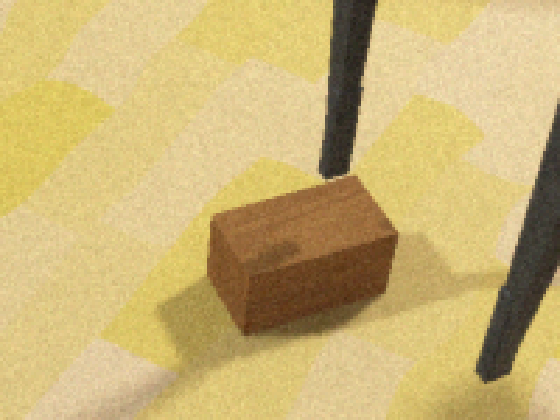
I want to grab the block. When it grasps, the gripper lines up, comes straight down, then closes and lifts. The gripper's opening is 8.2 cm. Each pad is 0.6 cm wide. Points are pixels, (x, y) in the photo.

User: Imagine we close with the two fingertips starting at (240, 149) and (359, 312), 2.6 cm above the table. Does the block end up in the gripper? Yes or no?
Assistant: Yes
